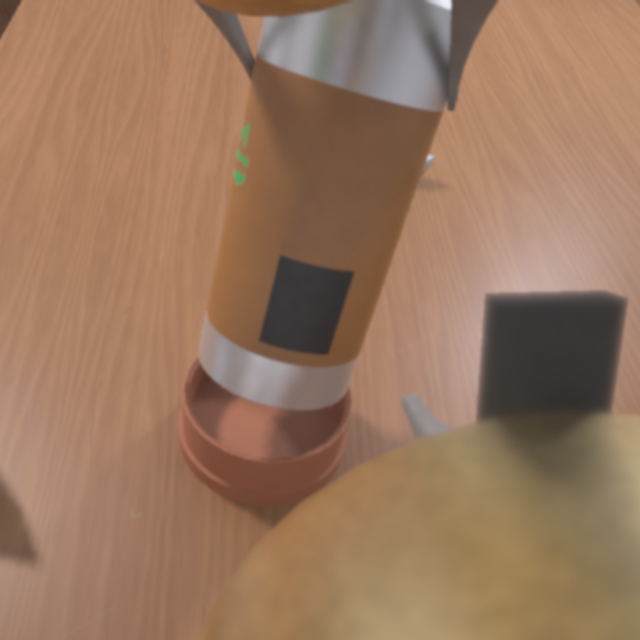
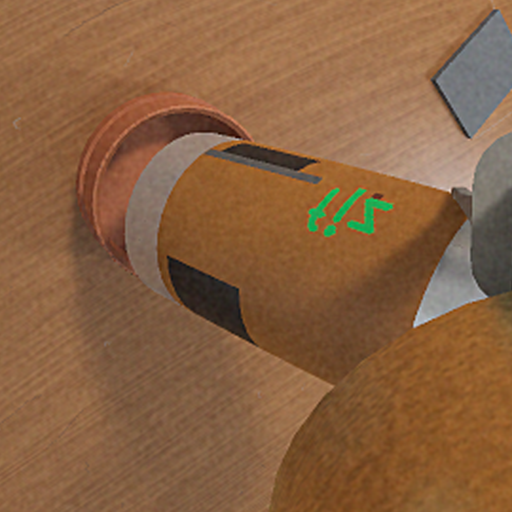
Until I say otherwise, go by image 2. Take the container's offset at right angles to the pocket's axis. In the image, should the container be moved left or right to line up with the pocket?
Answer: Right

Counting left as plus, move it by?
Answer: -2.9 mm

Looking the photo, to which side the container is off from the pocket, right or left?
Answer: Left

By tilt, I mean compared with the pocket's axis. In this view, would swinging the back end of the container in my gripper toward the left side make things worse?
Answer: No

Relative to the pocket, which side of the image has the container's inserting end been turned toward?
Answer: Left

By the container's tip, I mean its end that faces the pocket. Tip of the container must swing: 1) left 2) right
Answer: 2

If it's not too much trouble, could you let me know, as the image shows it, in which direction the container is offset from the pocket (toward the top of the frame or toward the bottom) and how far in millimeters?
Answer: Toward the bottom of the frame, 1.2 mm

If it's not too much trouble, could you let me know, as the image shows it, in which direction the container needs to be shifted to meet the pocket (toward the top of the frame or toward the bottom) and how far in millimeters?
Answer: Toward the top of the frame, 1.2 mm
